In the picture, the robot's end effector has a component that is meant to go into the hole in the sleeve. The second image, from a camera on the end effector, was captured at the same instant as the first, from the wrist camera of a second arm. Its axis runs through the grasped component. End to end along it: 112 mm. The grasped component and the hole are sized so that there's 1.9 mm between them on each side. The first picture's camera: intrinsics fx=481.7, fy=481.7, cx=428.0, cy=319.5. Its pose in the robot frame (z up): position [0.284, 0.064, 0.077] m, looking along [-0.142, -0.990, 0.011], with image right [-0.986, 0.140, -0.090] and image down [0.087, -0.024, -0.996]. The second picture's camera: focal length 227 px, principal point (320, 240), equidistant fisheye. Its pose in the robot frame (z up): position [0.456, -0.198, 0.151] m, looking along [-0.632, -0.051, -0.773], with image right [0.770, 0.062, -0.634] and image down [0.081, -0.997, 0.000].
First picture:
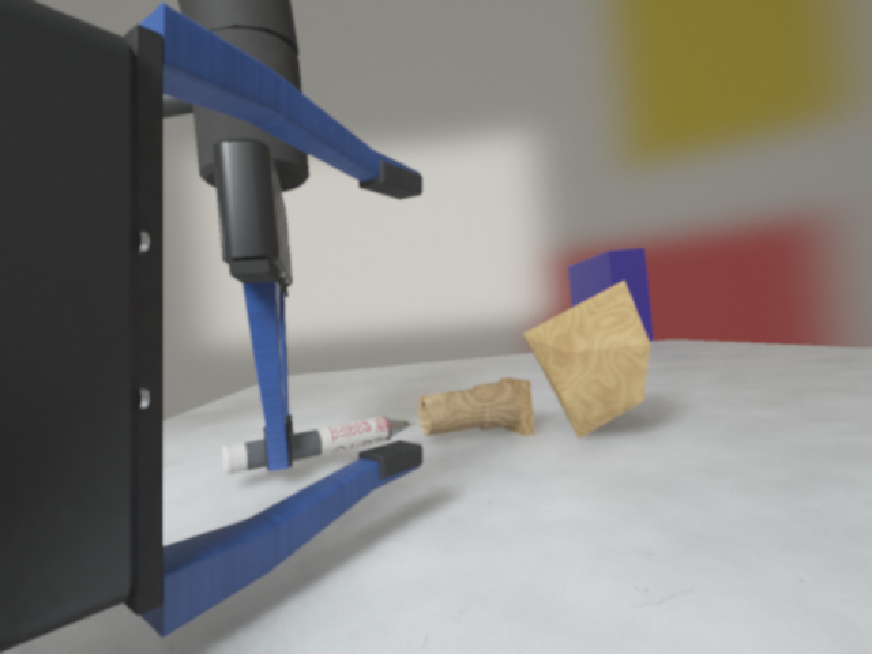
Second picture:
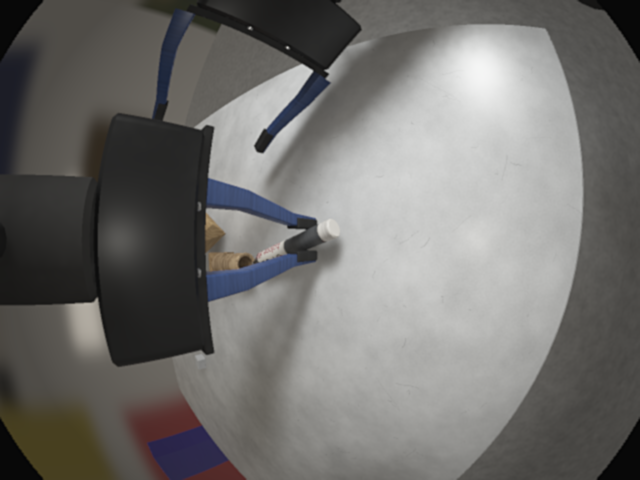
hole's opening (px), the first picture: (423, 415)
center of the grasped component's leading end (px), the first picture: (414, 422)
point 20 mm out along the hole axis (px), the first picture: (393, 420)
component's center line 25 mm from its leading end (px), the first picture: (378, 430)
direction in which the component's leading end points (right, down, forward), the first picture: [0.86, -0.07, 0.51]
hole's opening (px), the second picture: (246, 264)
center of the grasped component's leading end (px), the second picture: (252, 263)
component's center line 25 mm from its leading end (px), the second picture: (265, 258)
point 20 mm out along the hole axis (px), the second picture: (256, 264)
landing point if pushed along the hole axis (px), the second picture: (249, 263)
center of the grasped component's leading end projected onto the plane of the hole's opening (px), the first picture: (424, 421)
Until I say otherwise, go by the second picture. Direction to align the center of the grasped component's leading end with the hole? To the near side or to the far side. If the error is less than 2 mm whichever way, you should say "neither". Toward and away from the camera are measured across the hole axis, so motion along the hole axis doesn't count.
near side
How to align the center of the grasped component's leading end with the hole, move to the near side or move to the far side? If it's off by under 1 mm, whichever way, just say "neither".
near side
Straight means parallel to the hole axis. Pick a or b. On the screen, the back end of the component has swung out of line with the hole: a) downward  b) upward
b
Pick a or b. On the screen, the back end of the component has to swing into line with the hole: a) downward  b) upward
a
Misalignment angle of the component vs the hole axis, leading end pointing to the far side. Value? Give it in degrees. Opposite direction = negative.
1
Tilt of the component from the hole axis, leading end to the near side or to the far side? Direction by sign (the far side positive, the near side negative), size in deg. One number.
1
